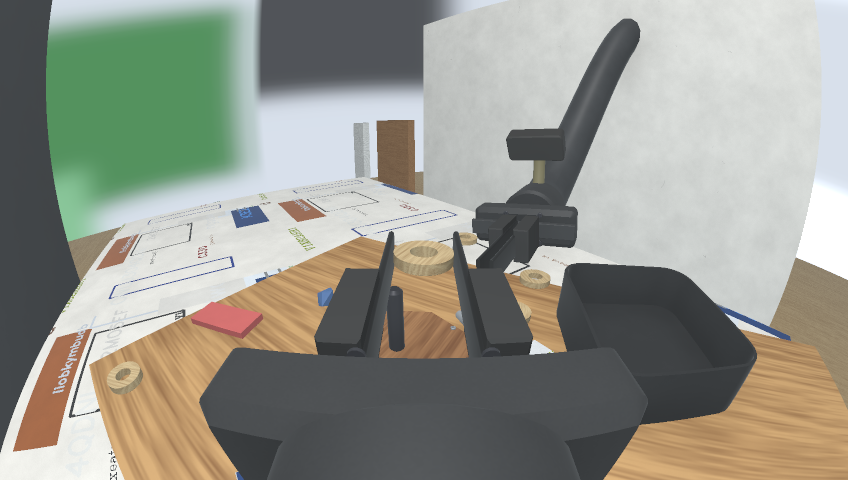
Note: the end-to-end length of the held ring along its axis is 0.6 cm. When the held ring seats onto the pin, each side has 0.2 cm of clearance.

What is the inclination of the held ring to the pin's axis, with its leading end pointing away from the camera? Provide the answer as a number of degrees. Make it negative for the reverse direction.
1
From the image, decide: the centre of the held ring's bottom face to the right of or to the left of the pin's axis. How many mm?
Right, 17 mm
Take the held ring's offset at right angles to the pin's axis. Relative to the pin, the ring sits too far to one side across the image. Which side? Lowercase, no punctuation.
right
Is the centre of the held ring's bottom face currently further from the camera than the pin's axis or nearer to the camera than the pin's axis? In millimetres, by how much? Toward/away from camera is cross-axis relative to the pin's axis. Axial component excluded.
Nearer, 19 mm
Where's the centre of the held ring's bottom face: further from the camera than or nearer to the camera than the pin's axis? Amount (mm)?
Nearer, 19 mm
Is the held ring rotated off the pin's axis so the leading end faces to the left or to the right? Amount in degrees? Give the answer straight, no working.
Left, 2°
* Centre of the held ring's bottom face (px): (423, 262)
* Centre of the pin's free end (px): (394, 288)
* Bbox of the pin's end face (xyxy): [388, 285, 399, 291]
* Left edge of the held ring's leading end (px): (393, 262)
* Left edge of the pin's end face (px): (388, 288)
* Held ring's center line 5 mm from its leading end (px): (423, 253)
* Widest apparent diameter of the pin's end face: 11 px
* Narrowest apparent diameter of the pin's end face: 5 px
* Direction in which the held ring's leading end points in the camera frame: [-0.03, 0.92, 0.38]
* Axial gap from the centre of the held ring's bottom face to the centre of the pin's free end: 26 mm
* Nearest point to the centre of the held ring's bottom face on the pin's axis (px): (392, 249)
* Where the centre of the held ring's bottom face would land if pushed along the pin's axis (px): (423, 304)
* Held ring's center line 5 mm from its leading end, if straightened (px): (423, 253)
